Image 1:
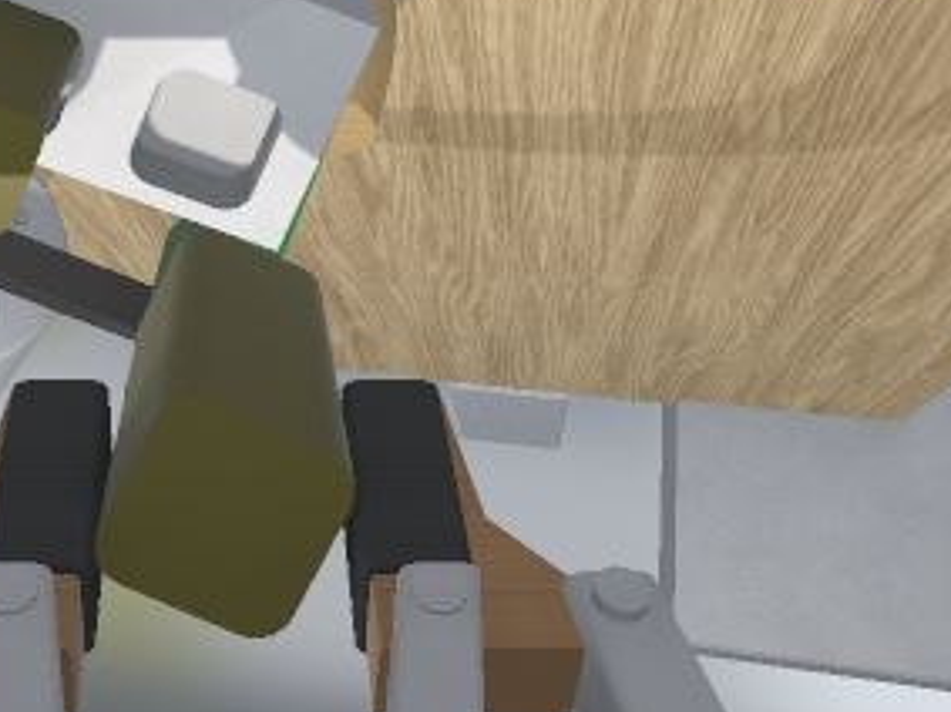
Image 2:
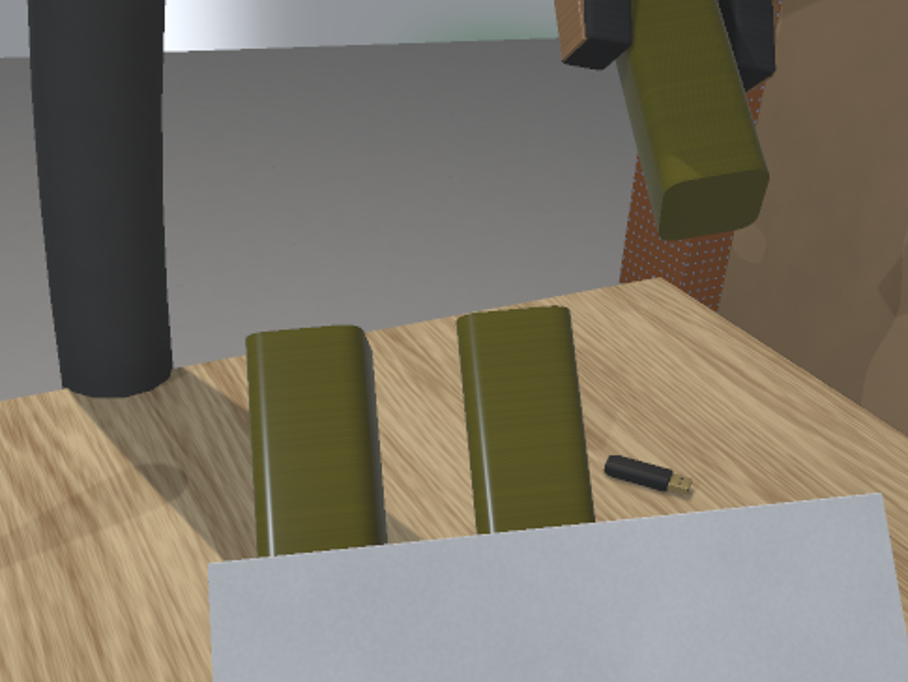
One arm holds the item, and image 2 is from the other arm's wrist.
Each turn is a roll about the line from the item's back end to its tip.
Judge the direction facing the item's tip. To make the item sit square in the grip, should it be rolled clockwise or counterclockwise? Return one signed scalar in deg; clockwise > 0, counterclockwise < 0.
+25

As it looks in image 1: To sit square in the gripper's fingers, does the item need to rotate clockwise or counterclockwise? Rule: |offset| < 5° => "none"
counterclockwise
